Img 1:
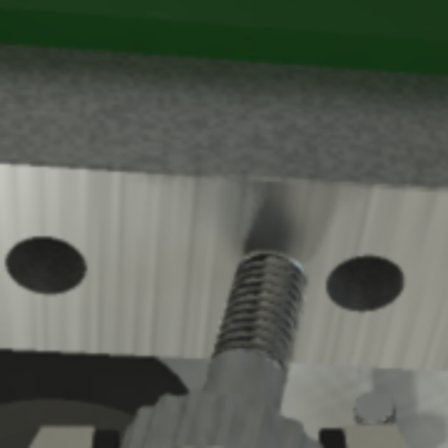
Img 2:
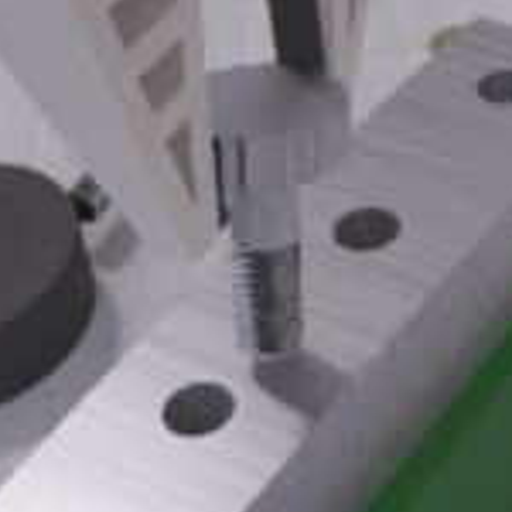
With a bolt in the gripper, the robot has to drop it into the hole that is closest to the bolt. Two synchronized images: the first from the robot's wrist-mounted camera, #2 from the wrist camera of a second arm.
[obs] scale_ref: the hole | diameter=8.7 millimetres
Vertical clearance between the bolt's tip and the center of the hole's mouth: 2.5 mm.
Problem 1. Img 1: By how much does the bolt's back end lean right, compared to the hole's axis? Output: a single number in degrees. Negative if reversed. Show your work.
Tip at (272, 275)
20 mm back along its center line: (236, 419)
If it were straight, that would be at (279, 421)
The difference has a component of 42.6 px left
At about 10.51 px/mm, that's 42.6 / 10.51 = 4.1 mm
Its back end leans asin(4.1 / 20) = 12° that way, so its tip points right
=> -12

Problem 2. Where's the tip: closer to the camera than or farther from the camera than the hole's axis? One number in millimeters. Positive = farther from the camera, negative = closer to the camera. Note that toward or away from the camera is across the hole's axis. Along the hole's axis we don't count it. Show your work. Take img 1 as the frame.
Img 1: tip at (272, 275), hole at (365, 284)
Img 2: tip at (269, 342), hole at (198, 409)
Let g be the gap along the axis, d the offset away from img 1's camera, and s the offset to the right in img 1
s ≈ -9.9 mm
In img 1 it looks -2.2 mm out along the axis: 0.71 g + 0.71 d + 0.04 s = -2.2
In img 2 it looks 10.0 mm across the axis (right is positive): -0.8 d - 0.6 s = 10.0
Solving: g = 2.5 mm, d = -5.1 mm
=> -5.1
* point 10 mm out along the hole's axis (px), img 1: (373, 351)
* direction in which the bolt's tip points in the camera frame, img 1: [0.18, -0.70, 0.69]
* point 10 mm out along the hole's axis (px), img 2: (181, 347)
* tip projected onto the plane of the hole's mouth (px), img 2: (273, 357)
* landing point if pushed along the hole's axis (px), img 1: (271, 258)
